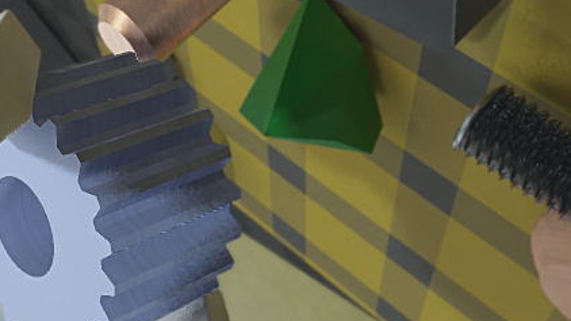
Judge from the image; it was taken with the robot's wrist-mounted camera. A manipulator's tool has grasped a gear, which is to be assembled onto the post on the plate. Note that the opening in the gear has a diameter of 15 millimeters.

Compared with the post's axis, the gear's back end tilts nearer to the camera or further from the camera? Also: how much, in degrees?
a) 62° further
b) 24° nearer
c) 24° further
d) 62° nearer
b

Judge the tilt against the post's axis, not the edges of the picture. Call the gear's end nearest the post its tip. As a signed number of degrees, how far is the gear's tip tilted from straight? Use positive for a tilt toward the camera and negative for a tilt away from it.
-24°

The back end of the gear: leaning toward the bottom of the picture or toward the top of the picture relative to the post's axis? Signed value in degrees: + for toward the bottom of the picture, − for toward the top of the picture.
-19

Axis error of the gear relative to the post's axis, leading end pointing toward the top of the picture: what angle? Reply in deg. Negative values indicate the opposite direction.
-19

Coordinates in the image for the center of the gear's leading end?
(145, 179)

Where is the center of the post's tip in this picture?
(118, 45)

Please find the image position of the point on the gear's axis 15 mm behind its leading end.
(69, 209)

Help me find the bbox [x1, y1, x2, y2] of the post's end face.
[98, 22, 138, 67]

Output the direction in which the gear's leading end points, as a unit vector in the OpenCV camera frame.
[0.78, -0.29, 0.55]

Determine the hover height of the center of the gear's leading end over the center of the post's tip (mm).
11

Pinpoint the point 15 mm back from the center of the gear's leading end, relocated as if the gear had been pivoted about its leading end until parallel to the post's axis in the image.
(75, 245)

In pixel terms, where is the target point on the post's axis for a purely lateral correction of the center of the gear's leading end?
(66, 91)
